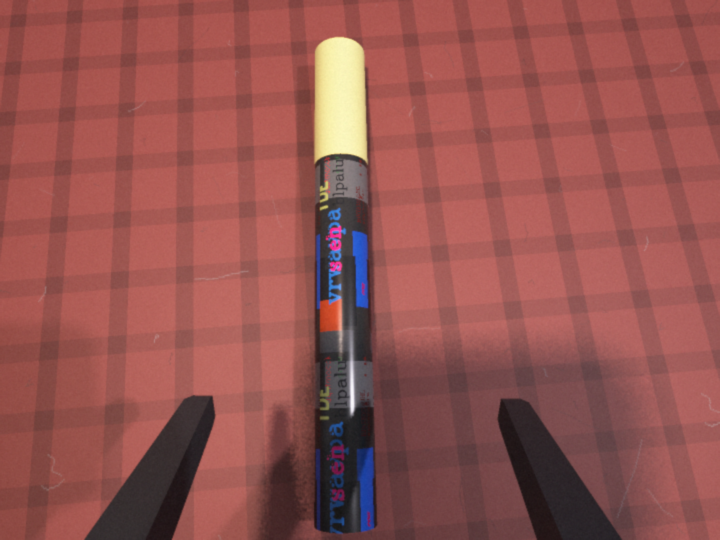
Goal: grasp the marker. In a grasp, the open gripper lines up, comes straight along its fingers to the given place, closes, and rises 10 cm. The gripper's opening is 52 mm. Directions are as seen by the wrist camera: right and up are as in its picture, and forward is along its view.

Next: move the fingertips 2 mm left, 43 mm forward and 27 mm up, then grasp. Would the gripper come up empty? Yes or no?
Yes
